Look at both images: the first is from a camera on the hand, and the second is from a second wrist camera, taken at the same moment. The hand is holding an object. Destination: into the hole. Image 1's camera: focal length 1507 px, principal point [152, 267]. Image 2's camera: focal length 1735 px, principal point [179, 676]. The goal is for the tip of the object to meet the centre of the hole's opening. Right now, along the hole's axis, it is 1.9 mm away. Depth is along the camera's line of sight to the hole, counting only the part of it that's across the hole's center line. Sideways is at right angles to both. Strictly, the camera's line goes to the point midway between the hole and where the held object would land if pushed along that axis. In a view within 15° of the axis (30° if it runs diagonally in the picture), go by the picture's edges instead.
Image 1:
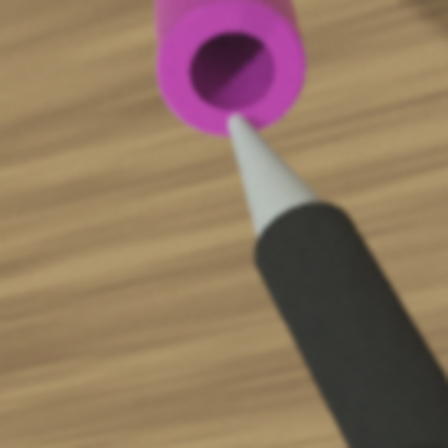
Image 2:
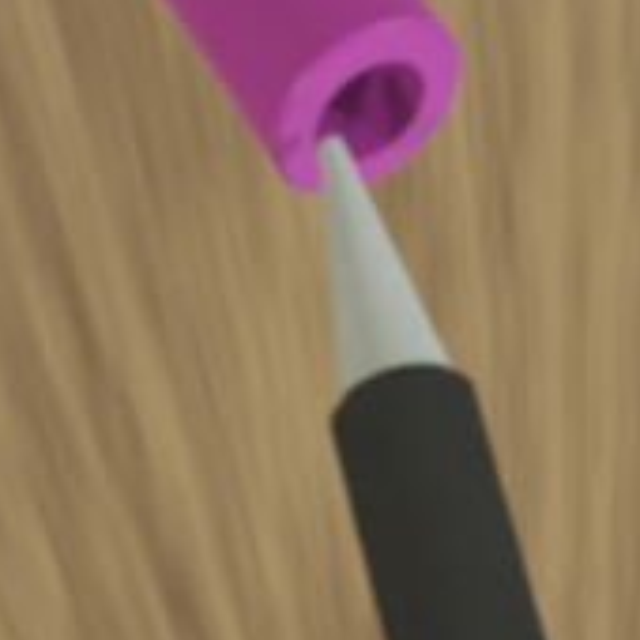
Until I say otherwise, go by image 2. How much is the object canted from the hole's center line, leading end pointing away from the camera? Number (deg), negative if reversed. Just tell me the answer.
-4.5

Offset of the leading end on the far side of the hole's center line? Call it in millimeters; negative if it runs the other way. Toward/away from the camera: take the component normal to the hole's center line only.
-2.5

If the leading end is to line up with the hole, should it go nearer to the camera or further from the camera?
further

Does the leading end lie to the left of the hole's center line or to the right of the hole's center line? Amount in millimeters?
left, 2.9 mm

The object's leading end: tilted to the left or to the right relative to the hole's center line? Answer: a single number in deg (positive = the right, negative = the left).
16.8

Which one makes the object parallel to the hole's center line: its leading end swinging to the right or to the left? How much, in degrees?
left, 16.8°
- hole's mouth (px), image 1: [232, 71]
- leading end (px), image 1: [235, 121]
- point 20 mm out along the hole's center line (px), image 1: [246, 180]
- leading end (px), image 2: [330, 143]
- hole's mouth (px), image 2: [370, 113]
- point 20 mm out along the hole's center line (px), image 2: [538, 348]
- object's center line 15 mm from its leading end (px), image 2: [390, 367]
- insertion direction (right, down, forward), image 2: [-0.42, -0.80, 0.43]
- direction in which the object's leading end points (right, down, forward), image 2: [-0.21, -0.94, 0.27]
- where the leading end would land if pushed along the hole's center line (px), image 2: [315, 122]
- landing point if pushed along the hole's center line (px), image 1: [234, 111]

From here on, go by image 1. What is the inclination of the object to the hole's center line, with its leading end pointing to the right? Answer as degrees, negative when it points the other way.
-13.6

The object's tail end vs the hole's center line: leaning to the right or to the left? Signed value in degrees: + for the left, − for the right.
-13.6

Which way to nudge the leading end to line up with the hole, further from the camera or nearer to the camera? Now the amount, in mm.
nearer, 3.9 mm

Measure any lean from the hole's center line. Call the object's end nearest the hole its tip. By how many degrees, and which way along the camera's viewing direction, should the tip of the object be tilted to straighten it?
10.9° away from the camera

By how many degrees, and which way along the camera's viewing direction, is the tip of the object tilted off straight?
10.9° toward the camera
